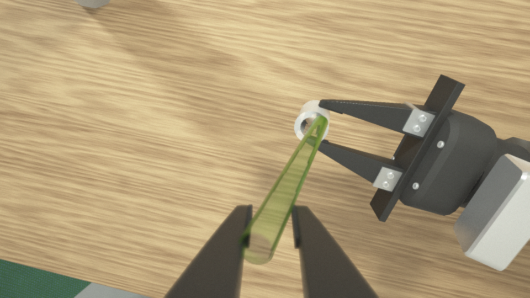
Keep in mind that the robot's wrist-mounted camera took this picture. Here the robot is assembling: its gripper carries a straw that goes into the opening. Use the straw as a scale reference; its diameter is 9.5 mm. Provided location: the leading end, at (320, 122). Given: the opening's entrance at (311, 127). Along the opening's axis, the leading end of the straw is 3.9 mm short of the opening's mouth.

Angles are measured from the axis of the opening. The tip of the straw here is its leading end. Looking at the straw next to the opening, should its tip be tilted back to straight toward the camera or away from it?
Its tip should be tilted back toward the camera.
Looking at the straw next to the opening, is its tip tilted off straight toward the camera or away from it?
Its tip is tilted off away from the camera.
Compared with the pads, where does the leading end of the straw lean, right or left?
Right
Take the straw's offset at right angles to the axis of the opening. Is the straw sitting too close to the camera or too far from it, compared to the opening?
Too close
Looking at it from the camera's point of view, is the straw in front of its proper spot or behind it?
front
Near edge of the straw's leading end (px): (322, 115)
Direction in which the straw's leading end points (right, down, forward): [0.26, -0.29, 0.92]
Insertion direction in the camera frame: [0.20, -0.34, 0.92]
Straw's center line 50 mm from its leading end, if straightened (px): (315, 149)
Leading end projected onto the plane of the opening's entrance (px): (321, 121)
